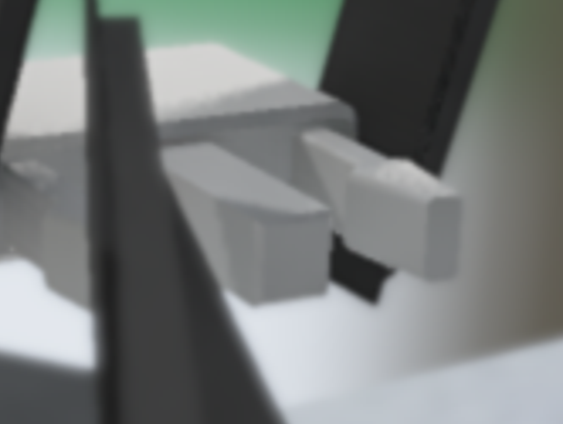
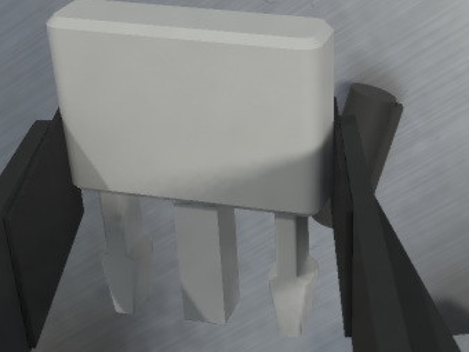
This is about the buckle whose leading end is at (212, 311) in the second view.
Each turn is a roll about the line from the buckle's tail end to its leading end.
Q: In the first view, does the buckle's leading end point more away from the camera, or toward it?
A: toward
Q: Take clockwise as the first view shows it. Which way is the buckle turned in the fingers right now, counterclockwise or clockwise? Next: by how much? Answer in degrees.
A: counterclockwise, 16.7°
